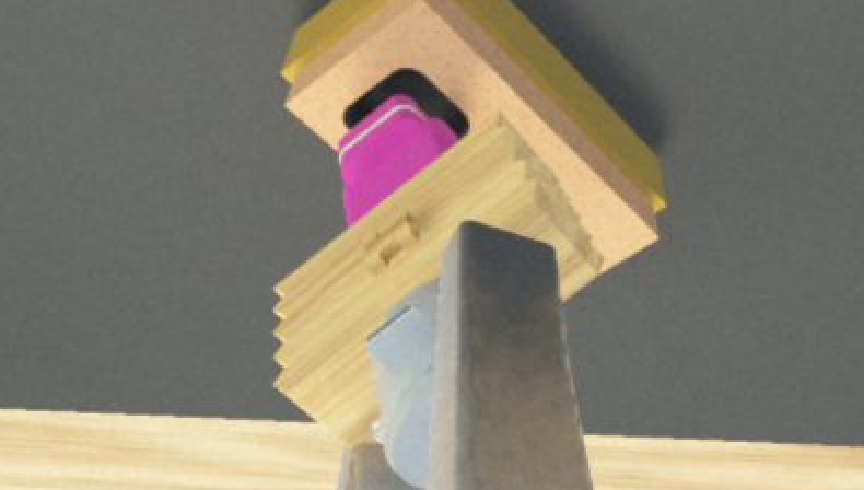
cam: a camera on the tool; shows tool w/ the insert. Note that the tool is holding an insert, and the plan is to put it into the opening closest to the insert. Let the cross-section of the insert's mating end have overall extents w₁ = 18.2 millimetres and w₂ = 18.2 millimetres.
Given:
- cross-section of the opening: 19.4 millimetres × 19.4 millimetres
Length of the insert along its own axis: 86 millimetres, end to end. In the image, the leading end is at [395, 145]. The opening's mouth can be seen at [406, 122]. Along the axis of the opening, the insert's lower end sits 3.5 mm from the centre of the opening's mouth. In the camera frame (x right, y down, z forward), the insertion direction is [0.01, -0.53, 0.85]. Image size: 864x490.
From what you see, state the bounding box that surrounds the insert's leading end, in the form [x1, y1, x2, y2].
[334, 90, 454, 199]

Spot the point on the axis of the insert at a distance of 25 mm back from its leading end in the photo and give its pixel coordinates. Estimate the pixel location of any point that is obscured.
[410, 204]

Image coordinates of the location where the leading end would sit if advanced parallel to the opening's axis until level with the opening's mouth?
[396, 136]

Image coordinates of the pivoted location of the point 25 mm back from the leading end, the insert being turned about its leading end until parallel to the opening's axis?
[381, 225]

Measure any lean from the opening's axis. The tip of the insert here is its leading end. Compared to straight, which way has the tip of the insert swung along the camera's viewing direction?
Away from the camera

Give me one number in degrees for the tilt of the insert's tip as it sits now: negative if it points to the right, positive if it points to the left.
+10°

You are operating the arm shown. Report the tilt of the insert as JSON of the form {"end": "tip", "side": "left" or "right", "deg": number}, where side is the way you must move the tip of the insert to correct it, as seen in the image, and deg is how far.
{"end": "tip", "side": "right", "deg": 10}

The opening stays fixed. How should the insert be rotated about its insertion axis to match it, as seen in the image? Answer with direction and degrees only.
counterclockwise 4 degrees

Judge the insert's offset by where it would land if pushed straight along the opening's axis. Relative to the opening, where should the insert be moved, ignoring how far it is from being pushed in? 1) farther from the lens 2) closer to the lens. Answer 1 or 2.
2

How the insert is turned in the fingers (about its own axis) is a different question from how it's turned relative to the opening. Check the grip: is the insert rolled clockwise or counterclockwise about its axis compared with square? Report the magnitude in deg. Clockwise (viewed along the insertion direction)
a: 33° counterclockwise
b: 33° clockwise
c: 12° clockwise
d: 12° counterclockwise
b

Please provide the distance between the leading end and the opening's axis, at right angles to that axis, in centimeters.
0.41 cm

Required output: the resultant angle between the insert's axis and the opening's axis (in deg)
16°
